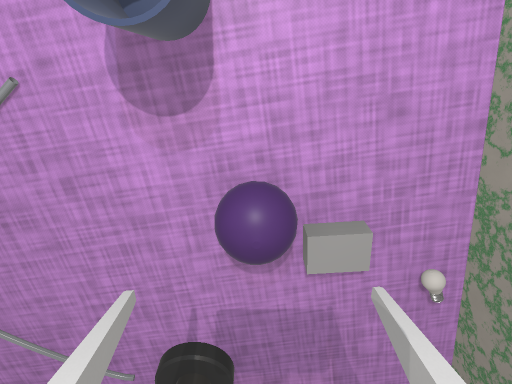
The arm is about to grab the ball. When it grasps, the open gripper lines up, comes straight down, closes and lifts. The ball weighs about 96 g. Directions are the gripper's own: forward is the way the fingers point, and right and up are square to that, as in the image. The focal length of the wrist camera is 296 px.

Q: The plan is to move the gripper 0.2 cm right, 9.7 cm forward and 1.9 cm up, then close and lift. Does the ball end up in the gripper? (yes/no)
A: no

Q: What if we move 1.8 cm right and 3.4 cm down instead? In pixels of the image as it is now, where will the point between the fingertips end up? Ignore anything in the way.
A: (293, 348)
